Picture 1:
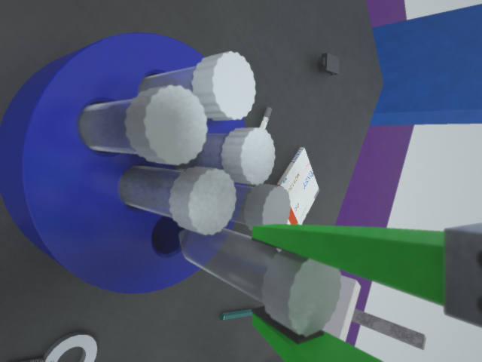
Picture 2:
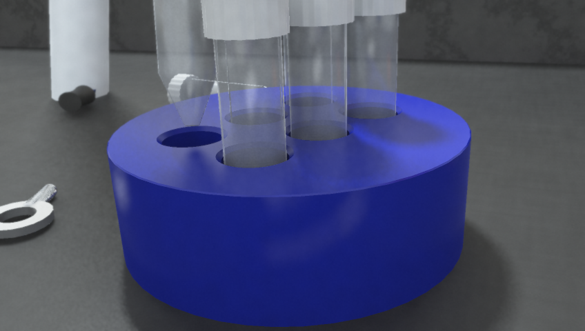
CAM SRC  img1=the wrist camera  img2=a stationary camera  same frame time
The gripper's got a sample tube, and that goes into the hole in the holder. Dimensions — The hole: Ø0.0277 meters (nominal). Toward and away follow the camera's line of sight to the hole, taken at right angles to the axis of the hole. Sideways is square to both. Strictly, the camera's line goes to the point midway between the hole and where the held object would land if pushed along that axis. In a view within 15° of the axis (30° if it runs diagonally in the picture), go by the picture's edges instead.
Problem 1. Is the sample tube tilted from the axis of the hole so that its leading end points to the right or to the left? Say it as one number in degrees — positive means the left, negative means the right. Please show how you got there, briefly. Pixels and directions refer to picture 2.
Leading end at [192, 125]
50 mm back along its center line: [184, 8]
If it were straight, that would be at [179, 7]
The difference has a component of 4.9 px to the right
At about 2.44 px/mm, that's 4.9 / 2.44 = 2.0 mm
Its rear end leans asin(2.0 / 50) = 2° that way, so its leading end points to the left
=> 2
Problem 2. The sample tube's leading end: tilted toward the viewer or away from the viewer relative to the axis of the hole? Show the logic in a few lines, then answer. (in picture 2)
If it were straight, the sample tube would be seen about 74° from end-on
It's seen about 86° from end-on
Its rear end leans 86 - 74 = 12° away from the viewer, so its leading end points toward the viewer
=> Toward
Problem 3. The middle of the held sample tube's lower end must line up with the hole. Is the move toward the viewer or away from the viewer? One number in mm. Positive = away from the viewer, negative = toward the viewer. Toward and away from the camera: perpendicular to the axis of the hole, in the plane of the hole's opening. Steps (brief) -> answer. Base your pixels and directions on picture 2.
Picture 2: leading end at [192, 125], hole at [192, 136]
Picture 1: leading end at [183, 235], hole at [171, 234]
Let g be the gap along the axis, d the offset away from picture 2's camera, and s the offset to the right in picture 2
s ≈ 0.4 mm
In picture 2 it looks 4.5 mm out along the axis: 0.96 g + 0.29 d = 4.5
In picture 1 it looks 7.4 mm out along the axis: 0.64 g - 0.71 d - 0.29 s = 7.4
Solving: g = 6.2 mm, d = -5.0 mm
=> 5.0
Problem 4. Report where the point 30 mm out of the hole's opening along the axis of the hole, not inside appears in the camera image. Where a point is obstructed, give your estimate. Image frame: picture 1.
[201, 245]
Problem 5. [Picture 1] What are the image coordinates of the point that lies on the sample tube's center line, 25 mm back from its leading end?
[201, 243]
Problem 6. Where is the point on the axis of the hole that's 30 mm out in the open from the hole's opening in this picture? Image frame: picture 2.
[185, 69]
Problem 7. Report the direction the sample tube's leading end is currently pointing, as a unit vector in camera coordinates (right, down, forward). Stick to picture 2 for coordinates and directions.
[0.04, 0.99, 0.14]
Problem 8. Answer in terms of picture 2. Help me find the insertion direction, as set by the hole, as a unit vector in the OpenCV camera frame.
[0.04, 0.93, 0.35]
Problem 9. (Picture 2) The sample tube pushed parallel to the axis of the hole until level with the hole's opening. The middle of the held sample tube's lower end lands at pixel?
[193, 139]
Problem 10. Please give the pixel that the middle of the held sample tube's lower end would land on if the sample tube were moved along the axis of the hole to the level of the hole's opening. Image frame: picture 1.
[177, 233]
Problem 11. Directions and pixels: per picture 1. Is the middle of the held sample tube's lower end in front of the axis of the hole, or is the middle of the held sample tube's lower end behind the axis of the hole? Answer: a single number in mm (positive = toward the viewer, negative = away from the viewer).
-4.4
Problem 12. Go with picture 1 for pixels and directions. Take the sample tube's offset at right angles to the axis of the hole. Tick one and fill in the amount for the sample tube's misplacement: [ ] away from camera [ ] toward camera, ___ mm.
Away from camera, 4.4 mm
